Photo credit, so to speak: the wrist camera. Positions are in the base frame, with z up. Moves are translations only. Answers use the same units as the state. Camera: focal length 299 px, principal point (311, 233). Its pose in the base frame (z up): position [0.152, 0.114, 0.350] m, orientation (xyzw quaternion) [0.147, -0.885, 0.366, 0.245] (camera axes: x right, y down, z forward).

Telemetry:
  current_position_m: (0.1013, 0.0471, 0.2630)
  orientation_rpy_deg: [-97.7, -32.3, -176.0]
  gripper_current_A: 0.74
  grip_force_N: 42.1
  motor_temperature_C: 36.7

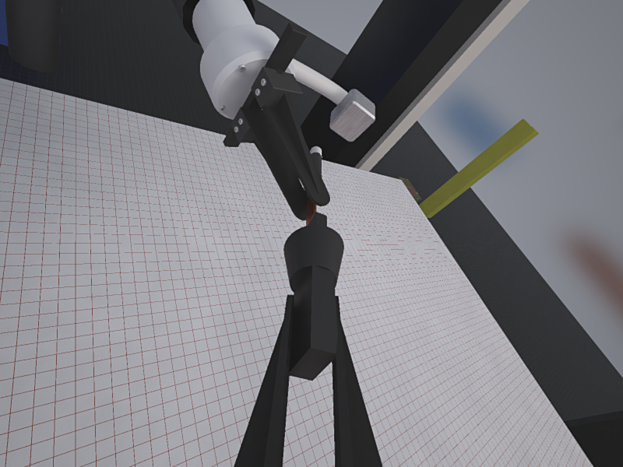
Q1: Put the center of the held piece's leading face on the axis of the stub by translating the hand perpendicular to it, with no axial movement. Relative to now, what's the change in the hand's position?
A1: (-0.0055, 0.0014, -0.0122)
